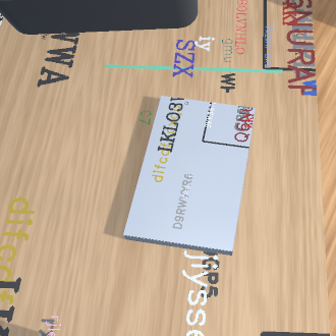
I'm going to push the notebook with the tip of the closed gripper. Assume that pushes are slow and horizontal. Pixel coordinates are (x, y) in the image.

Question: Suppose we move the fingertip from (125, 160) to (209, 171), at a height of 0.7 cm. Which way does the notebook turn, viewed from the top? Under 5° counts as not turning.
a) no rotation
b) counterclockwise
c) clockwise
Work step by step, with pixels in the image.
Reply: In the image, it goes mostly right.
The center of mass is at (194, 170).
The push's line passes through the center of mass.
Pushing right, through the center of mass, slides it with almost no turn.
Answer: a
